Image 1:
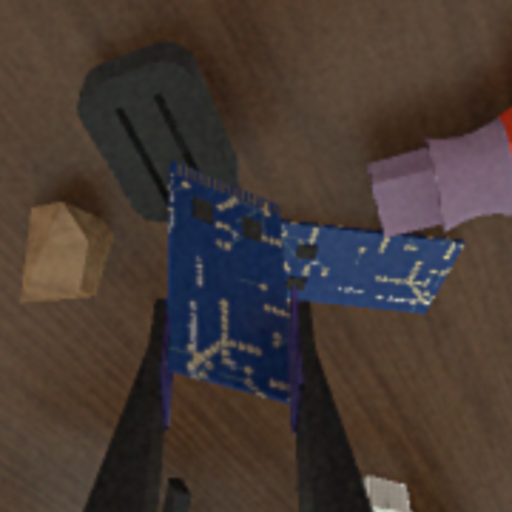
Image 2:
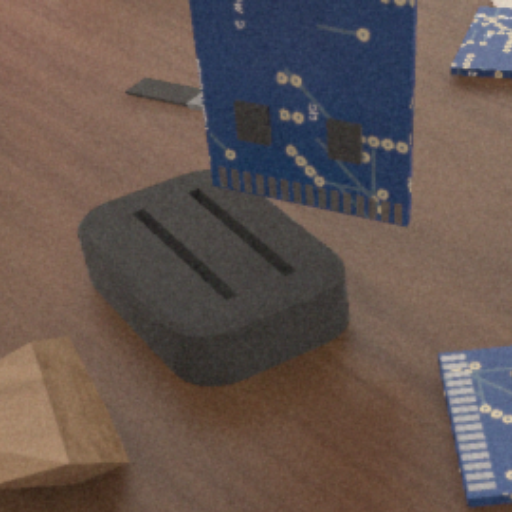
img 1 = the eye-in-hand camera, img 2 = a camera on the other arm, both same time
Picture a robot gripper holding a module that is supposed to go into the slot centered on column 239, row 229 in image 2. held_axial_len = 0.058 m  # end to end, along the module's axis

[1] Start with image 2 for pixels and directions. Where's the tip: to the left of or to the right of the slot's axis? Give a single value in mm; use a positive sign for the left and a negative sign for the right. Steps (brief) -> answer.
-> Tip at (310, 204), slot at (239, 229)
Gap along the axis ≈ 6.2 mm
Pushed straight in, it lands at (314, 239)
Its miss has a component of 73.0 px to the right
Scale that way ≈ 6.35 px/mm
Offset = 73.0 / 6.35 = 11.5 mm
Answer: -11.5

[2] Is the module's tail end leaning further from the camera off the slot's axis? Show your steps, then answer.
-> If it were straight, the module would be seen about 61° from end-on
It's seen about 54° from end-on
Its tail end leans 61 - 54 = 7° nearer to the camera, so its tip points further from the camera
Answer: No

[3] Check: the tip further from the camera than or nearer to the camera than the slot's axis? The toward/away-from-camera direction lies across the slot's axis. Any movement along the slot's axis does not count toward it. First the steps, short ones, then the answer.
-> Image 2: tip at (310, 204), slot at (239, 229)
Image 1: tip at (226, 184), slot at (183, 147)
Let g be the gap along the axis, d the offset away from image 2's camera, and s the offset to the right in image 2
s ≈ 11.5 mm
In image 2 it looks 2.3 mm out along the axis: 0.87 g + 0.5 d - 0.02 s = 2.3
In image 1 it looks 8.2 mm out along the axis: 0.59 g - 0.81 d = 8.2
Solving: g = 6.2 mm, d = -5.6 mm
Answer: Nearer

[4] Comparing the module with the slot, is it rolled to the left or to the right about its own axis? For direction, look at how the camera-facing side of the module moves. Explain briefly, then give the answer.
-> Across its tip, its midline runs from (214, 183) to (409, 225)
Matched to the slot, that would run from (257, 152) to (368, 259)
So it's rolled about 38° to the right
Answer: Right

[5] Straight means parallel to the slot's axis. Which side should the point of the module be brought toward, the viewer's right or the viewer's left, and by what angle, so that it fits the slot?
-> The viewer's right, 3°

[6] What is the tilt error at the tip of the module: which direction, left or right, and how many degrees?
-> Left, 3°

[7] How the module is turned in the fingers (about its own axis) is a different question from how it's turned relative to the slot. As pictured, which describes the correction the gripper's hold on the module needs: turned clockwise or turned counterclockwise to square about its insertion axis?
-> It needs to be turned counterclockwise.

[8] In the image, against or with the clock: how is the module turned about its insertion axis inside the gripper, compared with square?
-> with the clock

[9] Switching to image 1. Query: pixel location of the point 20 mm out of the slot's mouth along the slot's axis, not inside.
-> (179, 199)

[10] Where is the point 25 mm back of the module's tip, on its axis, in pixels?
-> (229, 263)

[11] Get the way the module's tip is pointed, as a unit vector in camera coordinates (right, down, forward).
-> [0.01, -0.85, 0.52]

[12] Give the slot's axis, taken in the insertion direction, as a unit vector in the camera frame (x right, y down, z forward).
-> [0.06, -0.78, 0.63]

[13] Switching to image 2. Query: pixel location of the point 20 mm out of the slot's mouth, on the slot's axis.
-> (219, 108)

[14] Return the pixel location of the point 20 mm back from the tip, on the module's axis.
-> (304, 82)

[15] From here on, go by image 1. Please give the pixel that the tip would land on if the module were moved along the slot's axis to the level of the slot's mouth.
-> (226, 169)
